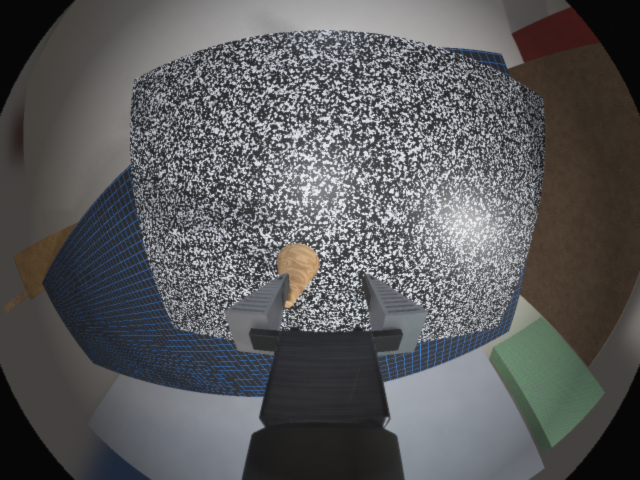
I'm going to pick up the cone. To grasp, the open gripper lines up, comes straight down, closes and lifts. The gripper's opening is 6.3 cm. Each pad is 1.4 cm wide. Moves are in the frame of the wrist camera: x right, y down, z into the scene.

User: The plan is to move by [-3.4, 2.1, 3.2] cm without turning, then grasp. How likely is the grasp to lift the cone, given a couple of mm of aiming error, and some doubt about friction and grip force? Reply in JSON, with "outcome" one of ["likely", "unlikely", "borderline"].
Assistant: {"outcome": "likely"}

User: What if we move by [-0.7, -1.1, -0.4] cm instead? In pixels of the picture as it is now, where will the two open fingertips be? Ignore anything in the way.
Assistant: [280, 268] and [356, 269]

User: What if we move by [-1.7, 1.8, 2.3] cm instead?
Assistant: [276, 293] and [340, 294]

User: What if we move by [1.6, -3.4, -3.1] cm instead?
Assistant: [304, 241] and [393, 241]

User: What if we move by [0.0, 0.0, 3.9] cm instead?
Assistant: [294, 273] and [355, 273]
